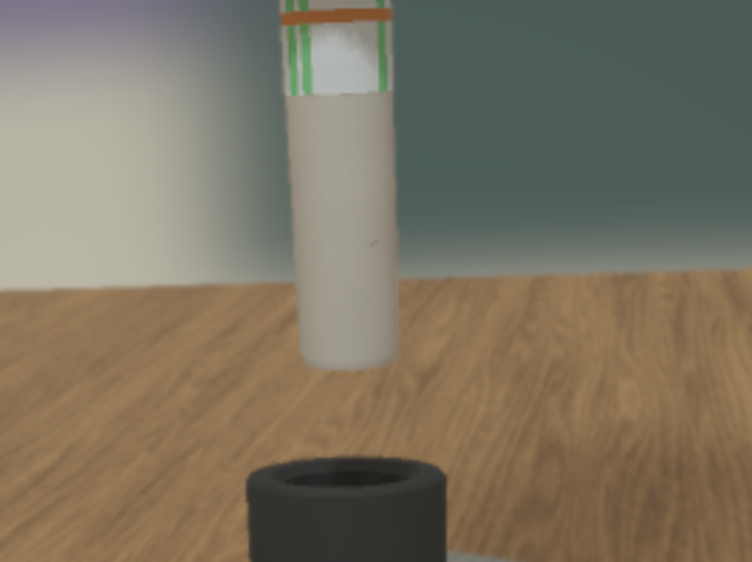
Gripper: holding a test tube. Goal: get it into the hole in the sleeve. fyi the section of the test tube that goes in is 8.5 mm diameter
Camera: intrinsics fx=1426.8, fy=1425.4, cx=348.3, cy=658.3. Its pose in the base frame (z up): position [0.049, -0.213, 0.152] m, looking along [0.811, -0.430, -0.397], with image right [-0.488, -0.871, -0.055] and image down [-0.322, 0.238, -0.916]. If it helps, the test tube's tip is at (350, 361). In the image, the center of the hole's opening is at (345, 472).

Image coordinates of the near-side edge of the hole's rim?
(345, 485)
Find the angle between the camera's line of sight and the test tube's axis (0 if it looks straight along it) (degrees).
79°
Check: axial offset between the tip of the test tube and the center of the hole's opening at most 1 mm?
No
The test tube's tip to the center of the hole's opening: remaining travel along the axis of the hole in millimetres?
11.0 mm
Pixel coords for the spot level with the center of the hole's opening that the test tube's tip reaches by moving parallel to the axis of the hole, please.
(353, 489)
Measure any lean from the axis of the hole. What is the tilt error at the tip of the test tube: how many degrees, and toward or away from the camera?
5° away from the camera
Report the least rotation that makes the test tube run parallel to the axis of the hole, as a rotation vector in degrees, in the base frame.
[3, 4, 0]
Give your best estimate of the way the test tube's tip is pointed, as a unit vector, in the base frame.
[-0.01, 0.02, -1.00]
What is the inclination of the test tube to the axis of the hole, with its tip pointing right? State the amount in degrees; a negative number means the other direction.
1
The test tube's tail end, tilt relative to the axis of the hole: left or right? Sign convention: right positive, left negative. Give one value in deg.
-1
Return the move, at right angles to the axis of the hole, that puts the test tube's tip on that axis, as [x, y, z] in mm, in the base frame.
[7.4, -3.3, -0.8]
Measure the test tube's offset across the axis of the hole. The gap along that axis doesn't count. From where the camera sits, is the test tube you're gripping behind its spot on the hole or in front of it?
In front
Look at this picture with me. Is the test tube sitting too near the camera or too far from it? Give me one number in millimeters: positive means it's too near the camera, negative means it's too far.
+8.1 mm
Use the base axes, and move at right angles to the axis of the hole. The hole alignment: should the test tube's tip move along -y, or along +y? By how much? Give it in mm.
-y, 3.3 mm
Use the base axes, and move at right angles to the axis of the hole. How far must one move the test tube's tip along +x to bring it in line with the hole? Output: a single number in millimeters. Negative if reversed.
7.4
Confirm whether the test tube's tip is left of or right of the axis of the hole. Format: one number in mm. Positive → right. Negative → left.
0.7
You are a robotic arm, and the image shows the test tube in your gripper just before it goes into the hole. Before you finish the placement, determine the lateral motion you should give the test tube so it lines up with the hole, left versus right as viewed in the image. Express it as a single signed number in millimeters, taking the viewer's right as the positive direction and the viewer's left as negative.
-0.7 mm
